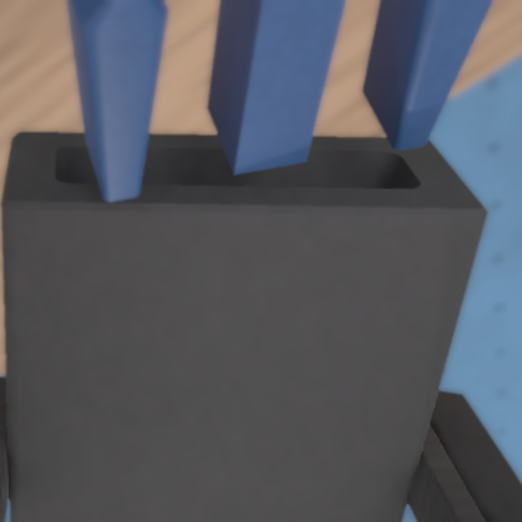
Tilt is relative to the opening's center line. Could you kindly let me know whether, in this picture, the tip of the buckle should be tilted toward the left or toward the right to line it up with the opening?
The tip should be tilted toward the right.
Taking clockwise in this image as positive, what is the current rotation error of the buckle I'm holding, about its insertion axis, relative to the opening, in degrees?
-12°
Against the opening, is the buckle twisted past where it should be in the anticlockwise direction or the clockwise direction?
anticlockwise
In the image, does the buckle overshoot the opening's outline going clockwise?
No.
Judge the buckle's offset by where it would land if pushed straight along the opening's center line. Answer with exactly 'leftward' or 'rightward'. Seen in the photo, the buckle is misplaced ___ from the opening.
rightward
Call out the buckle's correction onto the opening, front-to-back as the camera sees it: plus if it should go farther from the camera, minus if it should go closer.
+2.3 mm
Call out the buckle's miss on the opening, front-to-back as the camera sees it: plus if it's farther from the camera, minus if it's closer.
-2.3 mm
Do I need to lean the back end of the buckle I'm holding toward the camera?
No.
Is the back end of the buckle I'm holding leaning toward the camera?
Yes.
